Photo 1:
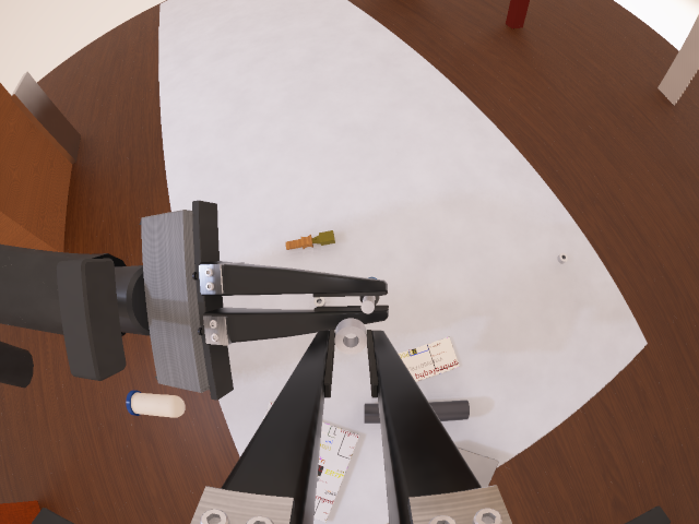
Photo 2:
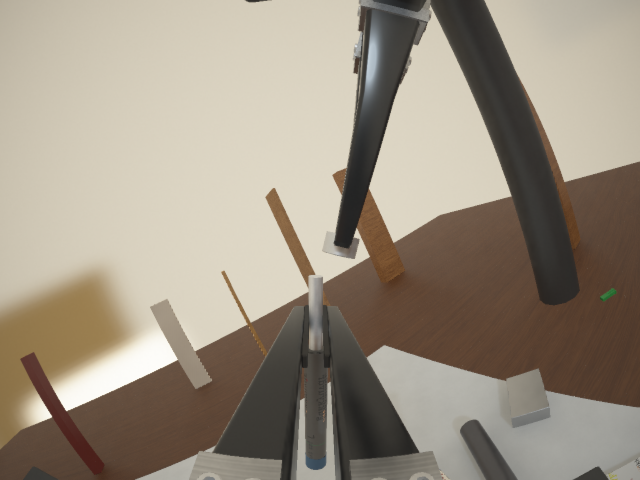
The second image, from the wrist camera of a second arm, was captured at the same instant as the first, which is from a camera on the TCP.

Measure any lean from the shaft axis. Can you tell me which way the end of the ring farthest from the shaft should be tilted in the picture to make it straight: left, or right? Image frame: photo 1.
Left
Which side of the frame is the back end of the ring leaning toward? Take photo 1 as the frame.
Right
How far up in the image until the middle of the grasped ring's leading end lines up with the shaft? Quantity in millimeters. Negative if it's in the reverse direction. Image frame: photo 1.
9
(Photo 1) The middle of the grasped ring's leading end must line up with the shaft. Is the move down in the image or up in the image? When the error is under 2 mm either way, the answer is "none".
up
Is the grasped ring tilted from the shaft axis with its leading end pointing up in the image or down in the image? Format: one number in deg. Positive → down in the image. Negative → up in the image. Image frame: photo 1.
-13
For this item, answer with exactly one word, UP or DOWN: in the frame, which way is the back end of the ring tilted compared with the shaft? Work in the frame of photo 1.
DOWN
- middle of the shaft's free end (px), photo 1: [367, 307]
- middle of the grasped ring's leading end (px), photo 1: [350, 331]
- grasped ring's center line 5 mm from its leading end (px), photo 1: [350, 337]
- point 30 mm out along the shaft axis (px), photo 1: [365, 320]
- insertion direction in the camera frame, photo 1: [0.10, -0.02, 1.00]
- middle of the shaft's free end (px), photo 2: [315, 276]
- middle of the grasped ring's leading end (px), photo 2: [338, 255]
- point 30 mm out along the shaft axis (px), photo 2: [315, 204]
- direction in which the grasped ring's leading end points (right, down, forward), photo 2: [-0.24, 0.97, 0.01]
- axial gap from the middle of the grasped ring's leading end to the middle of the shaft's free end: 10 mm
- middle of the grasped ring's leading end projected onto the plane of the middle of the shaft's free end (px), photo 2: [338, 280]
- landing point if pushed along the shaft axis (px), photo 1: [352, 326]
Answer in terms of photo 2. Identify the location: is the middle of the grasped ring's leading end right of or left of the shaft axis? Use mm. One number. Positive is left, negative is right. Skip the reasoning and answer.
-9
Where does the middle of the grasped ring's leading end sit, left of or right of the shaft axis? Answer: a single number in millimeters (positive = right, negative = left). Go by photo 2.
9
